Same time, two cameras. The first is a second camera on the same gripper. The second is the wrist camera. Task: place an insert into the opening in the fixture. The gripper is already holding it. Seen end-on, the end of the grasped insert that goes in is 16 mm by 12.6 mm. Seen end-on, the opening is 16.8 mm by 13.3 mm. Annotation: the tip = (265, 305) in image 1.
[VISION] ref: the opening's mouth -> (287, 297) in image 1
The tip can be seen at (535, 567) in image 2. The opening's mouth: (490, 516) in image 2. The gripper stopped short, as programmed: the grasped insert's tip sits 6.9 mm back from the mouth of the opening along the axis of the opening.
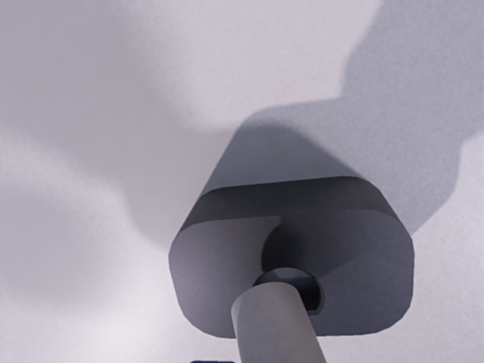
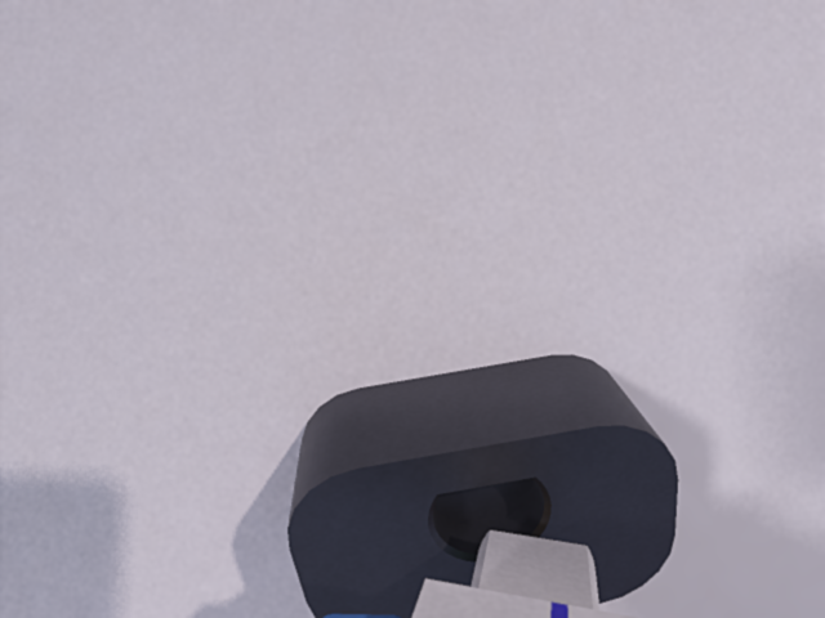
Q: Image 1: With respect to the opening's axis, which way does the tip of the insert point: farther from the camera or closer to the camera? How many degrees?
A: 15° closer
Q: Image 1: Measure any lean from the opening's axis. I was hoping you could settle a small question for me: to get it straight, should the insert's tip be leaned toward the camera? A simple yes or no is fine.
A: No
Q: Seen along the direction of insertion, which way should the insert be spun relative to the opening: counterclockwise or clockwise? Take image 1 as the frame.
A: It should be spun counterclockwise.
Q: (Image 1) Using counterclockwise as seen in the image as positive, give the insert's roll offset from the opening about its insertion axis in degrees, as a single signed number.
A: -10
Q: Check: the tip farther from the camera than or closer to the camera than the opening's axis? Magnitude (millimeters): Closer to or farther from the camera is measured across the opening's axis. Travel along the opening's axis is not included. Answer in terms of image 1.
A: 3.3 mm closer
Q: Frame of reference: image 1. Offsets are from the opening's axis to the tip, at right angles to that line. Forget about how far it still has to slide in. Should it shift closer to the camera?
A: No
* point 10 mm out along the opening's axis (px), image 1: (287, 328)
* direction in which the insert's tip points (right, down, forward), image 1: [-0.21, -0.57, 0.80]
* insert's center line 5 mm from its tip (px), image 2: (533, 590)
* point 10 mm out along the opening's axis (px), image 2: (505, 571)
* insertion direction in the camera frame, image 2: [-0.09, -0.40, 0.91]
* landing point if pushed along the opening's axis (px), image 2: (522, 530)
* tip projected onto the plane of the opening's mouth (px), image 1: (267, 285)
